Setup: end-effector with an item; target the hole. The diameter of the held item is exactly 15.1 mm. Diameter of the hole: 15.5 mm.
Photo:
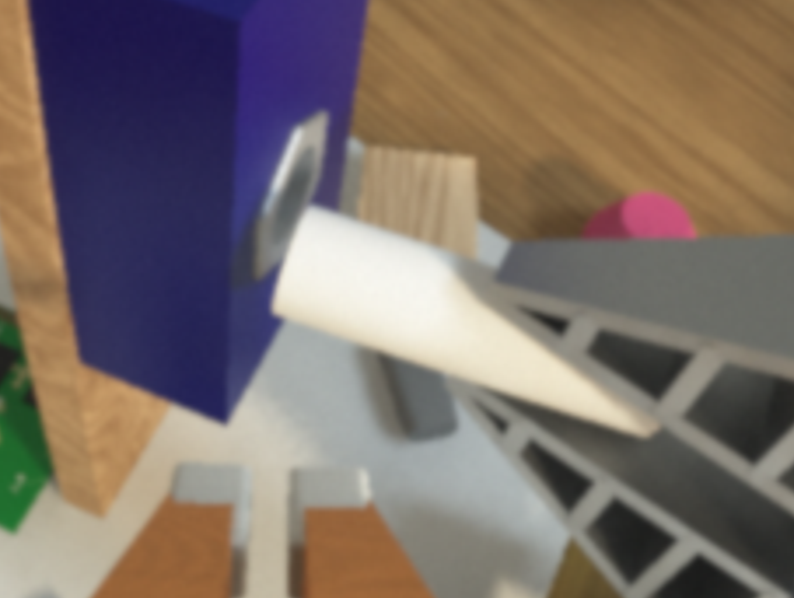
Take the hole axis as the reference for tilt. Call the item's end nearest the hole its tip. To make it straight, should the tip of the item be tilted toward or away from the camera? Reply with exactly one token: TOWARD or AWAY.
AWAY

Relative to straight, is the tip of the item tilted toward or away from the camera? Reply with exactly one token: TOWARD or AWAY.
TOWARD

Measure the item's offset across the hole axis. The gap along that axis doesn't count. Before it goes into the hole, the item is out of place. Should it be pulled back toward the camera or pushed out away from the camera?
Pushed out

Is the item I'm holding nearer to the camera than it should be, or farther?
It's nearer than it should be.

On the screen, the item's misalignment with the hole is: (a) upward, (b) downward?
(b) downward

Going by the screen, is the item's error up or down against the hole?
The error is down on the screen.

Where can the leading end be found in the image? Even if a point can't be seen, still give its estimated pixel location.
(292, 259)

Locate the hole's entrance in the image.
(294, 195)

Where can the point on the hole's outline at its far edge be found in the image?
(304, 200)

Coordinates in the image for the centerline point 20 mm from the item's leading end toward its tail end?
(437, 308)

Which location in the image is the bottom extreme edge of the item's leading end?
(273, 313)

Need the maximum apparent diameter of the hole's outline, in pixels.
106

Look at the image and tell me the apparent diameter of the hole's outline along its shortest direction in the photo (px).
23

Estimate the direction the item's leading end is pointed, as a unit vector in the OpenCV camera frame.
[-0.94, -0.32, 0.12]

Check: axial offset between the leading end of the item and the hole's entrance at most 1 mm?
No

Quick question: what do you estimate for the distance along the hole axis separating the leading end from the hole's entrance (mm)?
6

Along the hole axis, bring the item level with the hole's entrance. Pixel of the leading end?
(249, 243)

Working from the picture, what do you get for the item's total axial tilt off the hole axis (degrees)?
6
